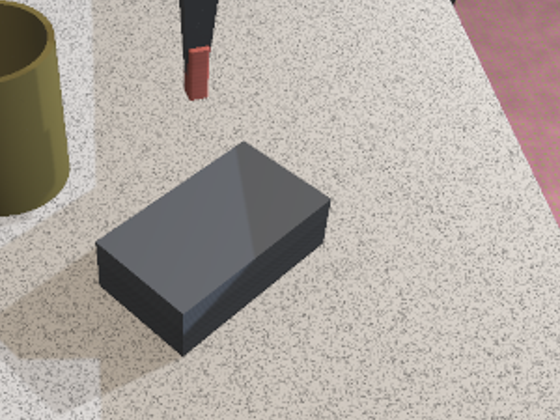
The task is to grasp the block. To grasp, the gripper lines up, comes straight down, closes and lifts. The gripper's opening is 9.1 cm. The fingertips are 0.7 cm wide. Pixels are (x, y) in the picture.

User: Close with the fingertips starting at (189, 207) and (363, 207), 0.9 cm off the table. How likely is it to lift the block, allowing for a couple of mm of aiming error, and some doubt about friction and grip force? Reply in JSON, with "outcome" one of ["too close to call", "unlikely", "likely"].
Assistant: {"outcome": "unlikely"}
